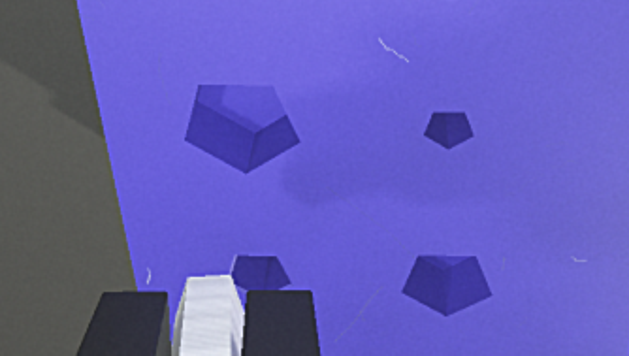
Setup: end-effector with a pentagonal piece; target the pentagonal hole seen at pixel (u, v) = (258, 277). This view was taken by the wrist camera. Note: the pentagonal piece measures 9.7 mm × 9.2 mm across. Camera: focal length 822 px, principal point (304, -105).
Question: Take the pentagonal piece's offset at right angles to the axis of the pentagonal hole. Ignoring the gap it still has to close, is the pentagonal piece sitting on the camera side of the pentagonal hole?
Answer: Yes

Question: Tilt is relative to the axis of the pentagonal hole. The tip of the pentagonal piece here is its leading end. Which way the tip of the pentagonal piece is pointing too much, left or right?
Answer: It points too much to the left.

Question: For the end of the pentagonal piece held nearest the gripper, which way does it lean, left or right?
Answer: right

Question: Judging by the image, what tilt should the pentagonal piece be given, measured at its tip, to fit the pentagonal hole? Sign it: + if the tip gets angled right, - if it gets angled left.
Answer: 6.1°

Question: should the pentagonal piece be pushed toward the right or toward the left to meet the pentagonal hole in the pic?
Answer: toward the right

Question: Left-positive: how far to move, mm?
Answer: -6.7 mm

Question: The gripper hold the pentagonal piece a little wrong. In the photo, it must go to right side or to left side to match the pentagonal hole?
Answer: Right side

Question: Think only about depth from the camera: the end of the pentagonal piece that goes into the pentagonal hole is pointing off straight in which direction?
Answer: Away from the camera
